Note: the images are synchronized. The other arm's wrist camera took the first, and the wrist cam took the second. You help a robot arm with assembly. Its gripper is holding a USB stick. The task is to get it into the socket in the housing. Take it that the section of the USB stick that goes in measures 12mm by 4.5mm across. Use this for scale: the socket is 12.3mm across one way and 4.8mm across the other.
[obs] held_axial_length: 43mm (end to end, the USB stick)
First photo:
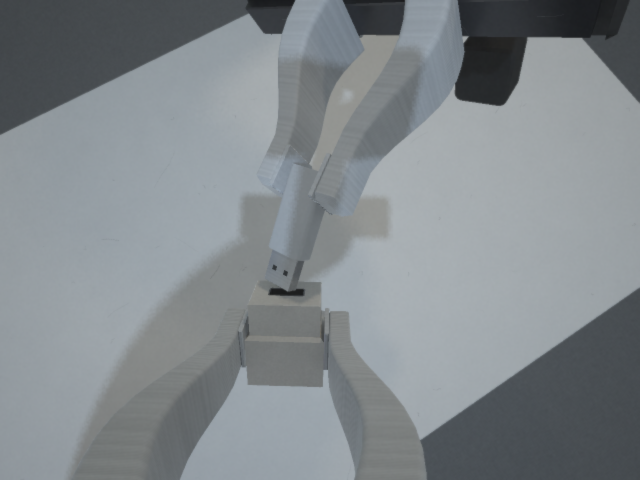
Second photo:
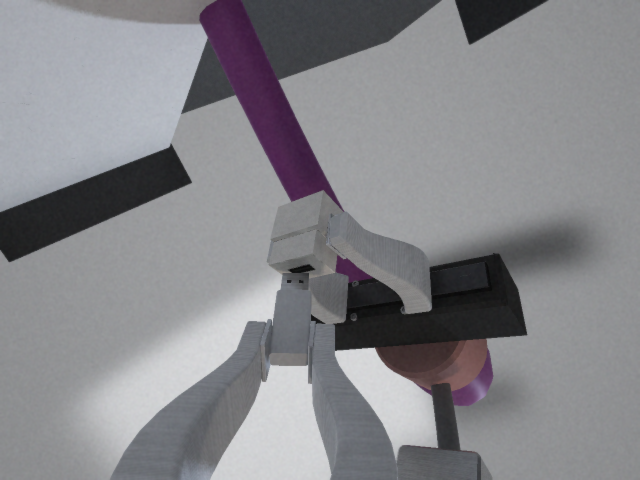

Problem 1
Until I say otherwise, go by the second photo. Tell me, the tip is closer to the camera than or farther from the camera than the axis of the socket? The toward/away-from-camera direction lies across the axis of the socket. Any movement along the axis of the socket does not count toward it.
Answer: farther
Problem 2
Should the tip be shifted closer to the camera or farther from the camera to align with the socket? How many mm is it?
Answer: closer, 1.7 mm
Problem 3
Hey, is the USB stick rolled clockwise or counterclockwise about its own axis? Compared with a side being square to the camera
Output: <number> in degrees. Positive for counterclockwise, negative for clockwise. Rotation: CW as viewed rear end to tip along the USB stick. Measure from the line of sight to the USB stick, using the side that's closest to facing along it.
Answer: 5
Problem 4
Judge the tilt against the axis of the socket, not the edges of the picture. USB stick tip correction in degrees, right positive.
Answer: 4
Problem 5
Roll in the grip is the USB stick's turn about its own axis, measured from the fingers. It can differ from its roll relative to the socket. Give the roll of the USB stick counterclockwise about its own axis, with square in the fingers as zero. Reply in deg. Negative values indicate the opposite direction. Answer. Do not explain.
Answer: -1
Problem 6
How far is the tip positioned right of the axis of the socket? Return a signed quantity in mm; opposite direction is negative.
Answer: -2.0
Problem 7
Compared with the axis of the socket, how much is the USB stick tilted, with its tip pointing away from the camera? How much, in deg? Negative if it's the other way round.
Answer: 19
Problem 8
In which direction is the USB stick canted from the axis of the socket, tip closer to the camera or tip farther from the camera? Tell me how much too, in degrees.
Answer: farther, 19°
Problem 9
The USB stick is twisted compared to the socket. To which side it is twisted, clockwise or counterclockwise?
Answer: Clockwise
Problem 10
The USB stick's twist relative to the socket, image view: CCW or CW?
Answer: CW
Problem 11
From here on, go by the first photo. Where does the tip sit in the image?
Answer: (279, 284)
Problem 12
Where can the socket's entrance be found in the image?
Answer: (286, 292)
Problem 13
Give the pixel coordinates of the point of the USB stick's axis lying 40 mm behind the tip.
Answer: (311, 177)
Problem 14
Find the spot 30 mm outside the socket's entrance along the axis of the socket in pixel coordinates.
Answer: (285, 213)
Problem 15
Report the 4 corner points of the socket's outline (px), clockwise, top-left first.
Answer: (271, 288), (304, 289), (303, 295), (269, 294)
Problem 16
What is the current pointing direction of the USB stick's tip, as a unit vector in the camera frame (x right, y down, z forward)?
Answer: [-0.29, 0.94, 0.17]
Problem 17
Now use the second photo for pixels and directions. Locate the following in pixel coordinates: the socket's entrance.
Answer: (301, 269)
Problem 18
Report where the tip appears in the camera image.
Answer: (296, 276)
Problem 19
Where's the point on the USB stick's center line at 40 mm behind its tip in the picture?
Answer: (289, 352)
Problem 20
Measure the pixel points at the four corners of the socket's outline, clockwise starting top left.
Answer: (288, 269), (309, 264), (315, 269), (294, 274)
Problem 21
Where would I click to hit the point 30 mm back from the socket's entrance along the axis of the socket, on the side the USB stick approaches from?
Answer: (290, 333)
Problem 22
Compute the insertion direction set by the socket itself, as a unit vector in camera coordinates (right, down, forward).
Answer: [0.12, -0.83, 0.55]
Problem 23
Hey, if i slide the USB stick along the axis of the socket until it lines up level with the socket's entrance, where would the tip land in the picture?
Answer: (297, 270)
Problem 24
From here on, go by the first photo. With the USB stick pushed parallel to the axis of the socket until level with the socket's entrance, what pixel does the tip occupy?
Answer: (279, 291)
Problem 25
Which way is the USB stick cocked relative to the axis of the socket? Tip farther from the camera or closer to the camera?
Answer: closer
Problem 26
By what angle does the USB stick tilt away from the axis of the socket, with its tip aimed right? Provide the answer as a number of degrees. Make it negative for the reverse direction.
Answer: -17
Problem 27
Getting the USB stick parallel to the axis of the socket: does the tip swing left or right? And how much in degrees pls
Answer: right, 17°
